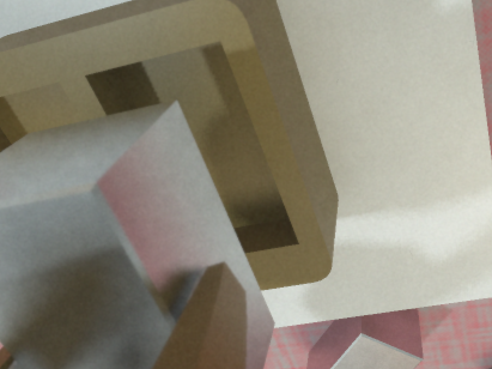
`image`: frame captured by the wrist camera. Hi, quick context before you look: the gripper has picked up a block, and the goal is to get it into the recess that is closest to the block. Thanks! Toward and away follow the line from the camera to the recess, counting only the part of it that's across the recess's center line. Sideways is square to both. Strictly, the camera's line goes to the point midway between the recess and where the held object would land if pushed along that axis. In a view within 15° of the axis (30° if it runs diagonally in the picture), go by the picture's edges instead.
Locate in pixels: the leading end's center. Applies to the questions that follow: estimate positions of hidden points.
(165, 235)
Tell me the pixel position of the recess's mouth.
(201, 167)
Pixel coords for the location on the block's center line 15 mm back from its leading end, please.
(131, 287)
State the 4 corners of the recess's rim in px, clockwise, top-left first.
(84, 75), (220, 41), (299, 244), (187, 263)
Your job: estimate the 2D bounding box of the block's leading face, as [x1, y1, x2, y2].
[36, 102, 271, 333]
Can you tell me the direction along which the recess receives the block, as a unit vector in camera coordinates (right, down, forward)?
[0.05, -0.50, 0.86]
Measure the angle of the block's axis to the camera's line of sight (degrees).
45
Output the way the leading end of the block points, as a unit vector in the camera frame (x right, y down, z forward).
[0.08, -0.48, 0.87]
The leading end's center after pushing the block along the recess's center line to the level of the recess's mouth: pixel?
(202, 169)
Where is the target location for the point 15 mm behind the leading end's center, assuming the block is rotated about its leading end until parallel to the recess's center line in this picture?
(134, 288)
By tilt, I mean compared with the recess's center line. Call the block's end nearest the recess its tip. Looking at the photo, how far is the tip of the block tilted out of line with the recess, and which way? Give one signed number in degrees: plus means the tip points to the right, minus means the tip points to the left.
2°
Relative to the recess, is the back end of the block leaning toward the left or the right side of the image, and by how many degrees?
Toward the left side, 2 degrees
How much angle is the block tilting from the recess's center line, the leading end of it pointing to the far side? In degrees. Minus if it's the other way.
0
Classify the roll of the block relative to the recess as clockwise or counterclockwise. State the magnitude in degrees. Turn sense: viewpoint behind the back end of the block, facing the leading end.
0°
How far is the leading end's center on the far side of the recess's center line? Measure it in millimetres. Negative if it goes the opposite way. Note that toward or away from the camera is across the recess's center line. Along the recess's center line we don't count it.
0.4
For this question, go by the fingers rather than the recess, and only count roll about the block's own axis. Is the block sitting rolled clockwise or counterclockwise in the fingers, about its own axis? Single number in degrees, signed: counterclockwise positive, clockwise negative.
-8
